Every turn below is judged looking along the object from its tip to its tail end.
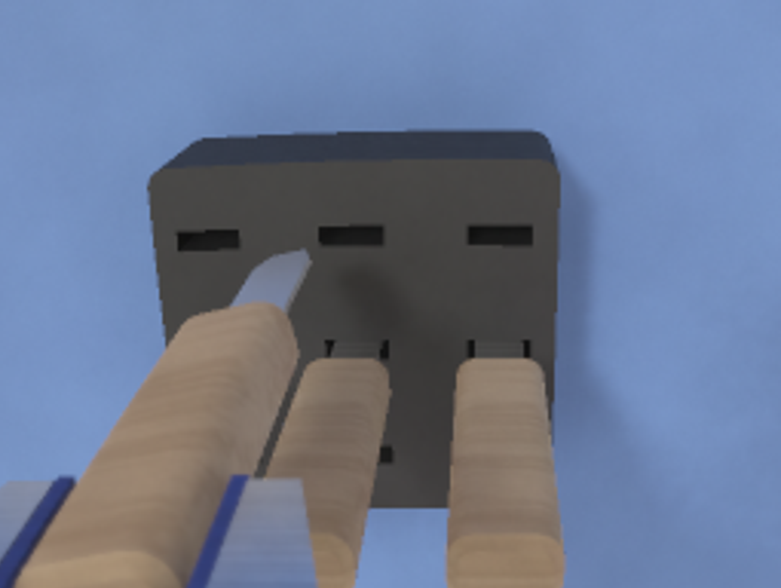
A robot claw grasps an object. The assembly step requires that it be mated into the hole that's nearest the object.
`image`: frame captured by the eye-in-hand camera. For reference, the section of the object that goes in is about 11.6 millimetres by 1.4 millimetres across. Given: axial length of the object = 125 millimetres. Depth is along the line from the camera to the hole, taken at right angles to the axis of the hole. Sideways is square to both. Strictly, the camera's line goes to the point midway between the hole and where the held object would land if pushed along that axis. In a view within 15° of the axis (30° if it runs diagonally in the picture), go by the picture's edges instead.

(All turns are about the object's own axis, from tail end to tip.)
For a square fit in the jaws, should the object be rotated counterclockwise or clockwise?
counterclockwise
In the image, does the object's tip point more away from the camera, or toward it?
away
